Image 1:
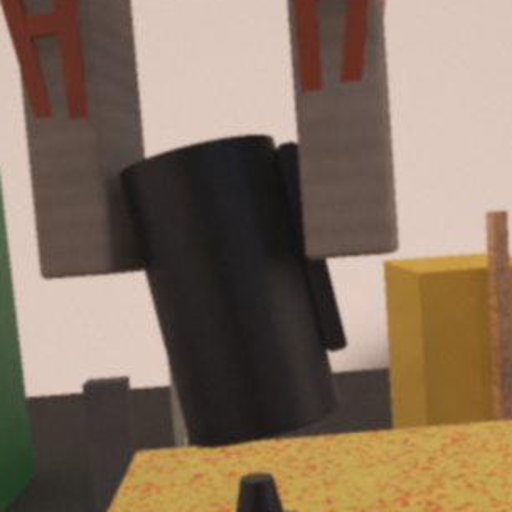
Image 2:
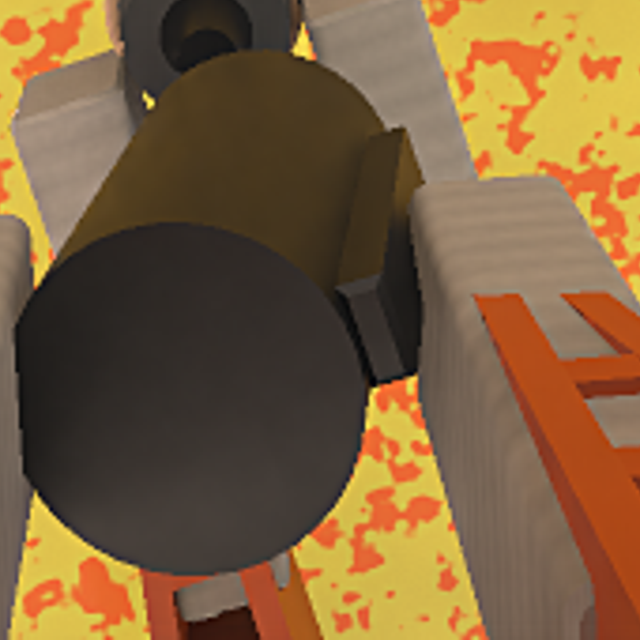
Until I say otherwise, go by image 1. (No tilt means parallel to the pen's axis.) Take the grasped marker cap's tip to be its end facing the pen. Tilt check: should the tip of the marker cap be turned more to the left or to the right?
left

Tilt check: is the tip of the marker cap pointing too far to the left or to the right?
right

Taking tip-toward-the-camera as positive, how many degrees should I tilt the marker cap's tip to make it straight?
-2 degrees

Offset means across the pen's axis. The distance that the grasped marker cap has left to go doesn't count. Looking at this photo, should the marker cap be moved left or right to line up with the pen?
It should be moved left.

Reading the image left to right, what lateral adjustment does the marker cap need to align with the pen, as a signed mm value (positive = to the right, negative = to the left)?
-1.7 mm

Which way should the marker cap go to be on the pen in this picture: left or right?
left

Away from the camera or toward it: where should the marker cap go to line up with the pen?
Away from it

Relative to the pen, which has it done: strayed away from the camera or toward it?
toward
